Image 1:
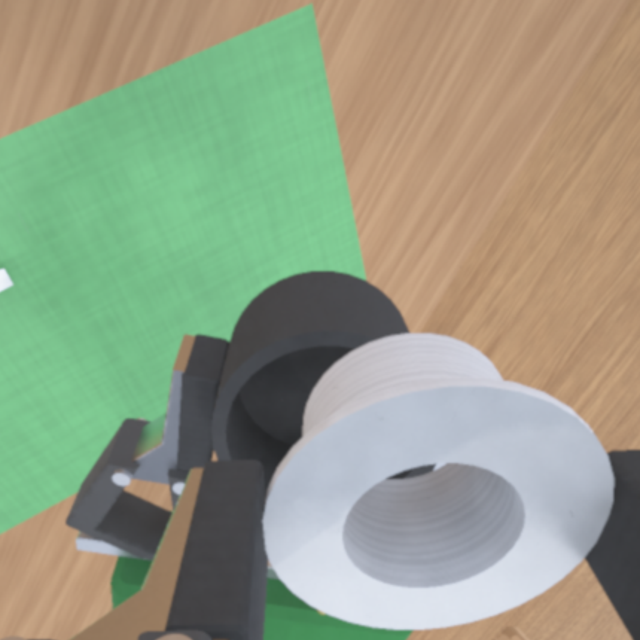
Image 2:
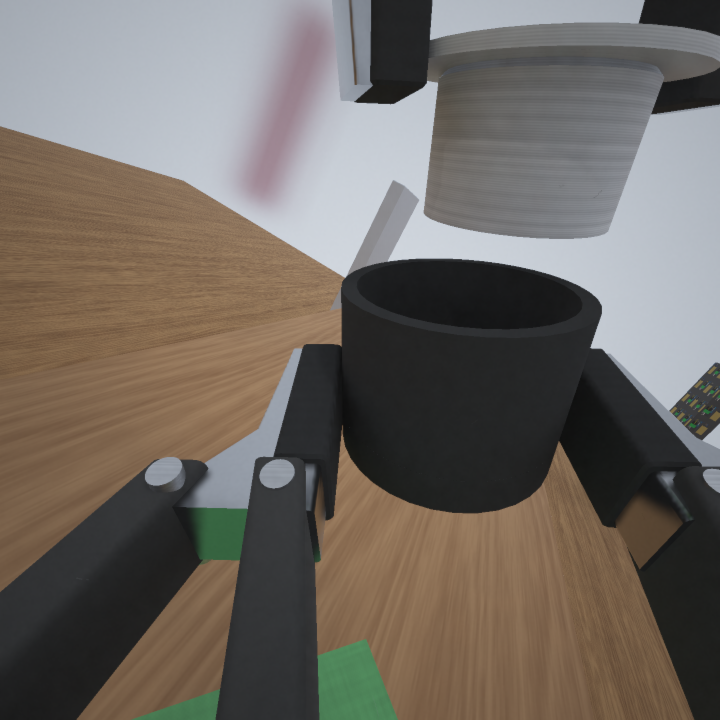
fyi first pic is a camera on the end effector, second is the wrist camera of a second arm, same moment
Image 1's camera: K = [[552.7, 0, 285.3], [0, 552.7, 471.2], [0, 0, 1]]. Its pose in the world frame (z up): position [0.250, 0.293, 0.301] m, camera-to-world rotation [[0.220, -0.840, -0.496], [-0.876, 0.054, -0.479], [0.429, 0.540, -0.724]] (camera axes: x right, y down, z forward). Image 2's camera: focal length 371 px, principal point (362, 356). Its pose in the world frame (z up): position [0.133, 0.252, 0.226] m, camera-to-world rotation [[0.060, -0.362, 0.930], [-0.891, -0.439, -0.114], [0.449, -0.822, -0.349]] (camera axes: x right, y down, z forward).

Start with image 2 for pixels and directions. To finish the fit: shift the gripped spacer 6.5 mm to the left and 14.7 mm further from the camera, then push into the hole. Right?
No. That move goes the wrong way. Tilt the gripped spacer's tail end 2° to the left and 3° further from the camera, pivoting on its leading end. Move the gripped spacer 6.5 mm to the left and 14.7 mm nearer to the camera. Then guide it straight in.
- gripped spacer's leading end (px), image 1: (403, 425)
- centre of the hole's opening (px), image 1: (325, 438)
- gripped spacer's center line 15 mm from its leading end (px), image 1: (419, 483)
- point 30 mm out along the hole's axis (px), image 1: (333, 545)
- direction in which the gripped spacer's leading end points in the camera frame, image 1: [0.00, -0.65, 0.76]
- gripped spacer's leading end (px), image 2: (510, 217)
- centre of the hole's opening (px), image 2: (462, 286)
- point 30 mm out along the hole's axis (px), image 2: (491, 89)
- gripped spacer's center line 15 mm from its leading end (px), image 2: (530, 130)
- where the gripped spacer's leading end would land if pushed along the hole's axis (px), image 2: (500, 270)
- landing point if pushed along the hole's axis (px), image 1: (394, 395)
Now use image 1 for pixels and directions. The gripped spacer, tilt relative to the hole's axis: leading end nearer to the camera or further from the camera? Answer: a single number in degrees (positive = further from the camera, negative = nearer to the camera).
-3
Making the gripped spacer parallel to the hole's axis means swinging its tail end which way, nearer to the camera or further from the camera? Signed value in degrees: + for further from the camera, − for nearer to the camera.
-3
